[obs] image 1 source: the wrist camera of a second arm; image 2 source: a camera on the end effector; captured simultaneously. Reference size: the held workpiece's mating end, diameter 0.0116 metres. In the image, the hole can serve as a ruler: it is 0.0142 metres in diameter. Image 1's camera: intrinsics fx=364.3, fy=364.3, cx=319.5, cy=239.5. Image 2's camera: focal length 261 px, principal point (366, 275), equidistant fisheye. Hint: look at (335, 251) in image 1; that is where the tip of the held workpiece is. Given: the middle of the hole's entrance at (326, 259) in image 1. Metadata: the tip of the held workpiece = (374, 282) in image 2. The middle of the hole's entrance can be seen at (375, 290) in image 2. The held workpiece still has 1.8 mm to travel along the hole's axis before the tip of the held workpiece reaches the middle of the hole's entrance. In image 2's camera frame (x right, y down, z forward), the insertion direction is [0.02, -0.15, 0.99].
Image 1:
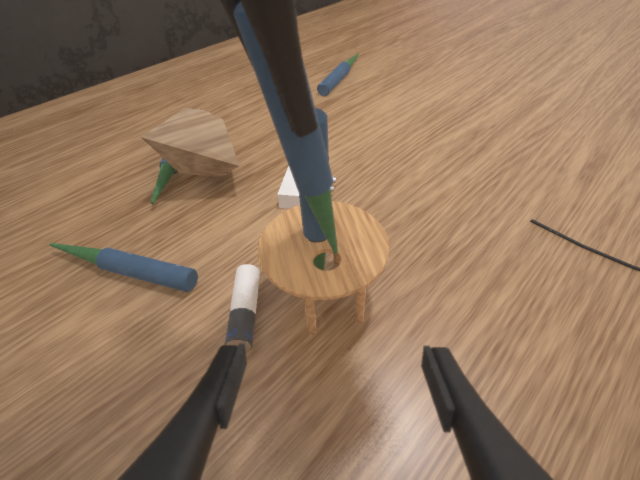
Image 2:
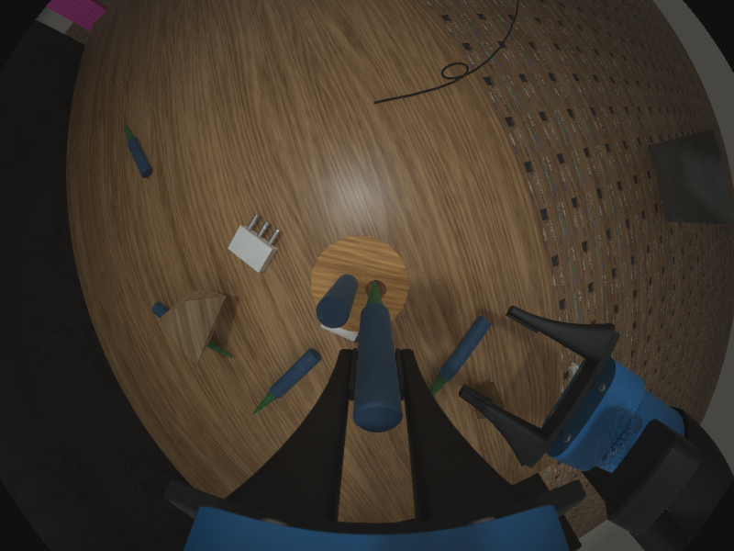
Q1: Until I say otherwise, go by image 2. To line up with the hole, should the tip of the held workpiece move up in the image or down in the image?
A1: down
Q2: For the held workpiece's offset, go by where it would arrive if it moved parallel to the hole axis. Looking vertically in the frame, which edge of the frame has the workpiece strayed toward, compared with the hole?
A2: The top edge
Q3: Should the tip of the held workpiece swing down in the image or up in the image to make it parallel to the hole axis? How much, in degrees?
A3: down, 11.1°
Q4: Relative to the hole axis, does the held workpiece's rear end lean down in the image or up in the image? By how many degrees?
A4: down, 11.1°
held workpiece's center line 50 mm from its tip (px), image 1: (312, 175)
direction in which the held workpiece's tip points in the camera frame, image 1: [0.21, 0.61, 0.76]
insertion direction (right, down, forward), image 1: [0.04, 0.69, 0.72]
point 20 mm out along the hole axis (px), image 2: (375, 297)
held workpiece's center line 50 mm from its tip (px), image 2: (375, 320)
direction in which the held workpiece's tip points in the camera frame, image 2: [0.01, -0.34, 0.94]
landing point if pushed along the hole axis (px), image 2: (374, 282)
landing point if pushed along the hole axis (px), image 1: (335, 254)
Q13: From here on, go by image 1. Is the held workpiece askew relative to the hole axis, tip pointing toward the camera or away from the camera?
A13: away
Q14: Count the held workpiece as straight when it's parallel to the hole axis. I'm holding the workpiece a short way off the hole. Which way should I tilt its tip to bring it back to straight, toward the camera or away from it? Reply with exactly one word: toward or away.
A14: toward
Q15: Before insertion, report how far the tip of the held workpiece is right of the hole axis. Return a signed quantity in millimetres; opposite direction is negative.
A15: +4.5
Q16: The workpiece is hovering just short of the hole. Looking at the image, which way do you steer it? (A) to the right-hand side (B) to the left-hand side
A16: B
